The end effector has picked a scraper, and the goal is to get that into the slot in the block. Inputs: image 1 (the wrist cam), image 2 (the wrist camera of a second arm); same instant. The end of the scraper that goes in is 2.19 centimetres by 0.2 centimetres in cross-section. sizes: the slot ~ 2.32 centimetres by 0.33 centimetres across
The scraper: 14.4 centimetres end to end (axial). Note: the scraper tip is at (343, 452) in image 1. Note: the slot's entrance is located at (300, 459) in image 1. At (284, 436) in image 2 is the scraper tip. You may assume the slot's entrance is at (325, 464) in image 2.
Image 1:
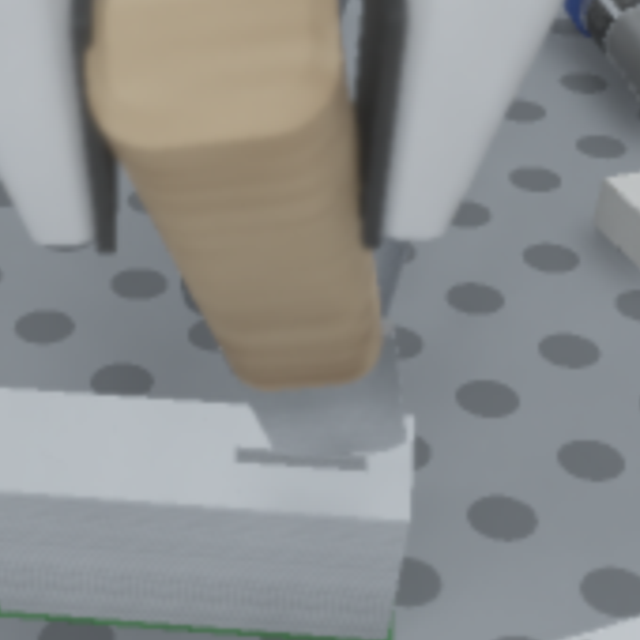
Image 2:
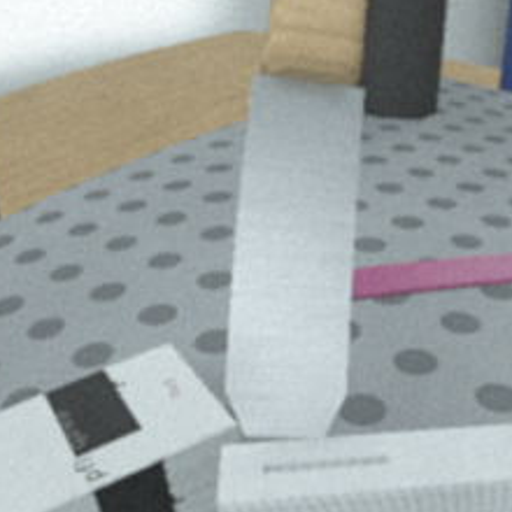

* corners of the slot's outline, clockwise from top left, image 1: (236, 446), (367, 456), (366, 471), (234, 462)
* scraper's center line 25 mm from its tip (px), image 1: (332, 417)
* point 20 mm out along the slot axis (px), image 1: (305, 388)
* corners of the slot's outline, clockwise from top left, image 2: (262, 464), (386, 455), (389, 463), (262, 473)
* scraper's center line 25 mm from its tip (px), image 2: (290, 299)
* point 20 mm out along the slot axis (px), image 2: (321, 360)
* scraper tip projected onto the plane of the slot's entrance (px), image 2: (286, 462)
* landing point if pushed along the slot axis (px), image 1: (341, 470)

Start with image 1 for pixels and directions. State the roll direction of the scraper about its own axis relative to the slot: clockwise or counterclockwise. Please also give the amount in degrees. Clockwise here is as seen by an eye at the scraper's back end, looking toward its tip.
6 deg counterclockwise

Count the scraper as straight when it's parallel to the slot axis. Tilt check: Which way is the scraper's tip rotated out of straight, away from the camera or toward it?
The tip is rotated 24° away from the camera.

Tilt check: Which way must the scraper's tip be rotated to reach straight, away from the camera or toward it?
The tip must be rotated 24° toward the camera.

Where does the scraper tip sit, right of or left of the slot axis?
right

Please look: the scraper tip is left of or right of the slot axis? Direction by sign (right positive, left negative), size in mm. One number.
7.2

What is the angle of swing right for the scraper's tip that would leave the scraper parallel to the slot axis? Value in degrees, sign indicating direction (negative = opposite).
-6

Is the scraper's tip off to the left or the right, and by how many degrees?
The right, 6°

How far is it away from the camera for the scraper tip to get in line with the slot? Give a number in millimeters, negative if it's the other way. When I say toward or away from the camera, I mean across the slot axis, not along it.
1.6
